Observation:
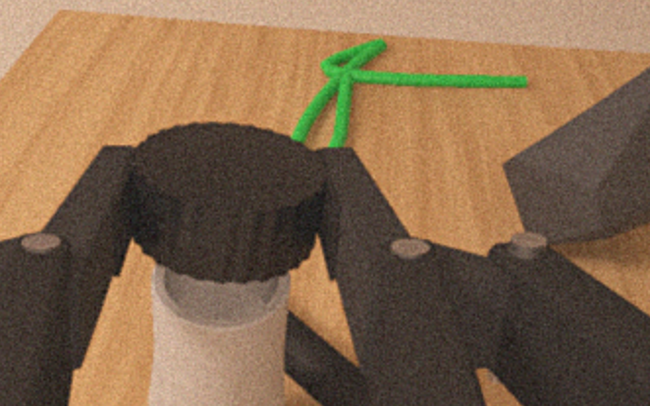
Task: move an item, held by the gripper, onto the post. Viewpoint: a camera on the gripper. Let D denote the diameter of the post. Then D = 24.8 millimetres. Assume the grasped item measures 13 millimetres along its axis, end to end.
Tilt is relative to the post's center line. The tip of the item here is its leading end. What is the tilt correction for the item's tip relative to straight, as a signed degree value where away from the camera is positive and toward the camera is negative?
+10°
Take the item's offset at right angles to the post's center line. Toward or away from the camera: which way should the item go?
Toward the camera
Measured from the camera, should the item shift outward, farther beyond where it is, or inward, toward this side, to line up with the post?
Inward
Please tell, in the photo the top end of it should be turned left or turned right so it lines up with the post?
left
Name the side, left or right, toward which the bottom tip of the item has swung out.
left
